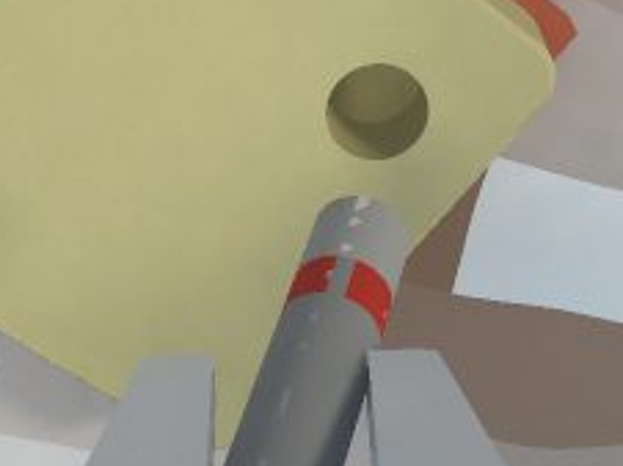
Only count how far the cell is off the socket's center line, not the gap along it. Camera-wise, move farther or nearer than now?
Farther
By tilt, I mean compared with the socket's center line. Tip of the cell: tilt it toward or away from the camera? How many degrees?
Away, 9°
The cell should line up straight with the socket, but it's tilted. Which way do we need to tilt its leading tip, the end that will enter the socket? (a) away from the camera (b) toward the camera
a
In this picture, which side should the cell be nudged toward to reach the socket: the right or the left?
It should be nudged toward the right.
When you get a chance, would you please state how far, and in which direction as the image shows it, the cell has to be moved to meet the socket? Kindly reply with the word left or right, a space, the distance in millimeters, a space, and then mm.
right 3.7 mm
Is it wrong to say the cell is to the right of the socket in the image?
Yes
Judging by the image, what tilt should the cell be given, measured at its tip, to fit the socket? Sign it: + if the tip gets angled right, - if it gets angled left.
-17°
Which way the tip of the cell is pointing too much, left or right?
It points too much to the right.
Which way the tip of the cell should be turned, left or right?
It should be turned to the left.
